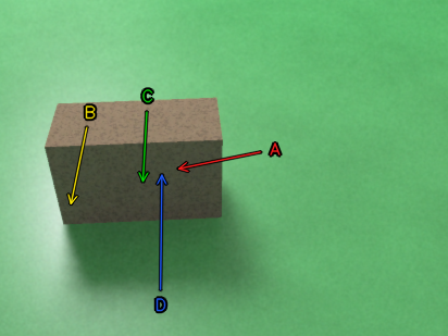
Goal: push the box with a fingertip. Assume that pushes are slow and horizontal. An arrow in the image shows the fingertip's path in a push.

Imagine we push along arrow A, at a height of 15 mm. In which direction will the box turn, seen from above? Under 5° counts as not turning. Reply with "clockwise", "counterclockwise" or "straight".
straight
